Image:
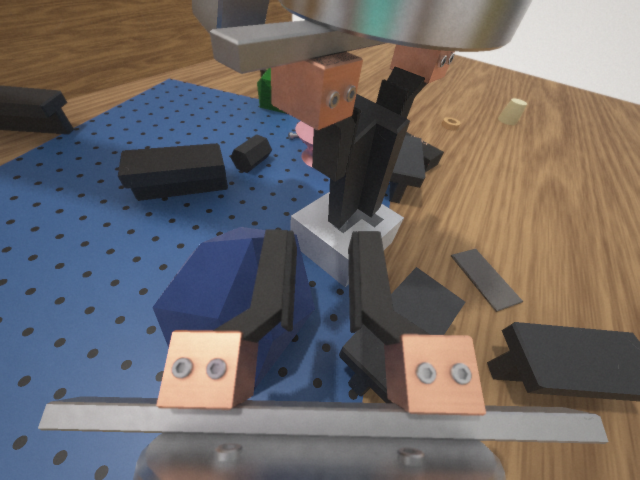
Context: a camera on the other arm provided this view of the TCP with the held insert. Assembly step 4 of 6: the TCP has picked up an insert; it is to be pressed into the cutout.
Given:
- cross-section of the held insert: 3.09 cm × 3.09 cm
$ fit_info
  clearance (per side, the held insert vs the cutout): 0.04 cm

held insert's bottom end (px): (347, 210)
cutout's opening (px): (352, 217)
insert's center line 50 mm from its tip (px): (357, 153)
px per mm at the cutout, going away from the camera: 1.0
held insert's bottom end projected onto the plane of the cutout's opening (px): (346, 215)

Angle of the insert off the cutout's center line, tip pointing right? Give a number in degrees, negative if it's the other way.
+3

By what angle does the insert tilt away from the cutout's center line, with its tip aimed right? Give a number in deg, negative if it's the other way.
+3

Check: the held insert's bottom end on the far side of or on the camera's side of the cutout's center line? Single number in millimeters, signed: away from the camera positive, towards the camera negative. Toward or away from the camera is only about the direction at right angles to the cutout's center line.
0

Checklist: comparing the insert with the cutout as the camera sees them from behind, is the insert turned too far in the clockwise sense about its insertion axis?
No

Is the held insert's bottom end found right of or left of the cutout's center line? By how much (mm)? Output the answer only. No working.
left, 4 mm

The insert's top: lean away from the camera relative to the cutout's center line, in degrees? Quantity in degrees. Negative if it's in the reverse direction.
-14
